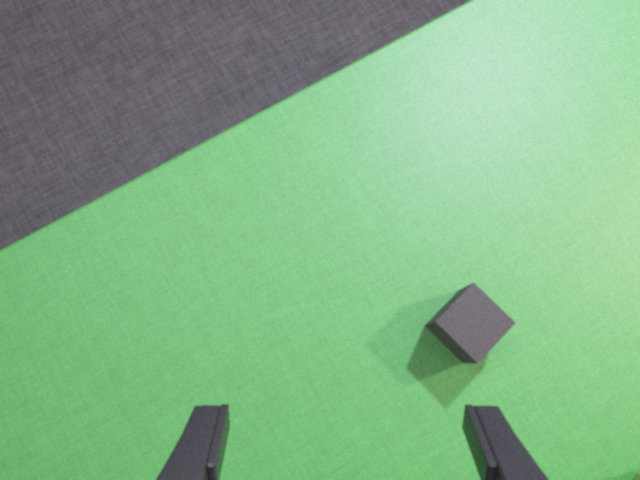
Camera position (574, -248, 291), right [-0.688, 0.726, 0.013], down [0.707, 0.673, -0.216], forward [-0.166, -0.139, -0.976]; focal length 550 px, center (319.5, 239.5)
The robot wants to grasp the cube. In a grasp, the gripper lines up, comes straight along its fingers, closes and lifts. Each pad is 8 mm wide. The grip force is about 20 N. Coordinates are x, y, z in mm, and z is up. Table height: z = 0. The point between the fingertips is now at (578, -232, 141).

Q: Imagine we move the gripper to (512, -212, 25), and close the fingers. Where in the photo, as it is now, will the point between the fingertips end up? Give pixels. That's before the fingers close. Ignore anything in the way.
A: (455, 317)

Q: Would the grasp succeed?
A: Yes.

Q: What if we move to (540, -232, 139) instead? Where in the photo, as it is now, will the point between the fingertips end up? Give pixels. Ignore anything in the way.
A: (438, 311)
